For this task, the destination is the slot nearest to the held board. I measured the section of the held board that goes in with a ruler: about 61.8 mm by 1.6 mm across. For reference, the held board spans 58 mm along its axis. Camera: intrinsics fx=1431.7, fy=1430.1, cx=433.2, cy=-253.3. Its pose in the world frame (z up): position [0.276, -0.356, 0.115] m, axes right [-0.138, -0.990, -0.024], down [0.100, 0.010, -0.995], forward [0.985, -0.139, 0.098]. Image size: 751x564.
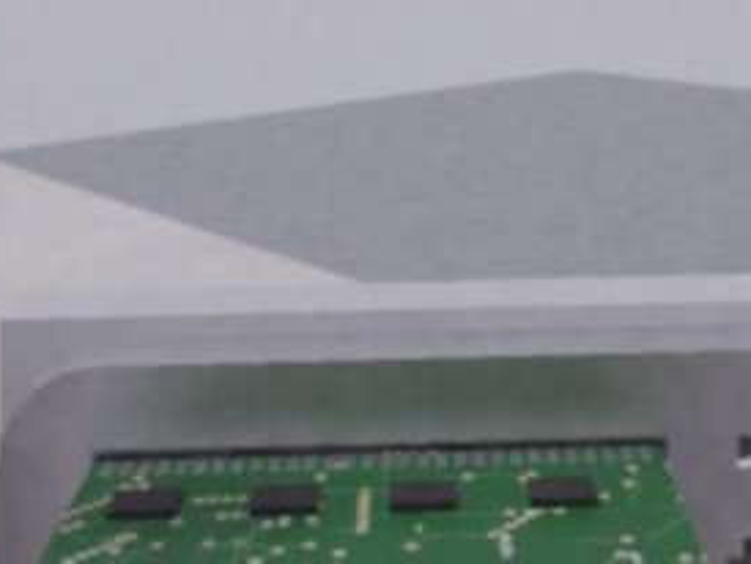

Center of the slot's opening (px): (380, 459)
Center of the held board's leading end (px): (377, 460)
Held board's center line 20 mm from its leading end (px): (370, 545)
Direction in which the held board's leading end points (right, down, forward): [-0.01, 0.09, 1.00]
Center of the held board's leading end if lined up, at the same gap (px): (379, 460)
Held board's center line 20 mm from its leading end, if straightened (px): (369, 544)
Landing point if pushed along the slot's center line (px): (377, 459)
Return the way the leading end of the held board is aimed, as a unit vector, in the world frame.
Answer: [0.99, -0.13, 0.01]
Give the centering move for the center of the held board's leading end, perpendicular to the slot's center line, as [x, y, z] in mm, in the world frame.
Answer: [0.0, -0.3, 0.0]
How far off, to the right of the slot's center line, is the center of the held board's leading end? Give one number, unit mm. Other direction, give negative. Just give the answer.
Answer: 0
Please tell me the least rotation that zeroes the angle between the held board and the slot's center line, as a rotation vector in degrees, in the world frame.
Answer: [0, 0, 0]
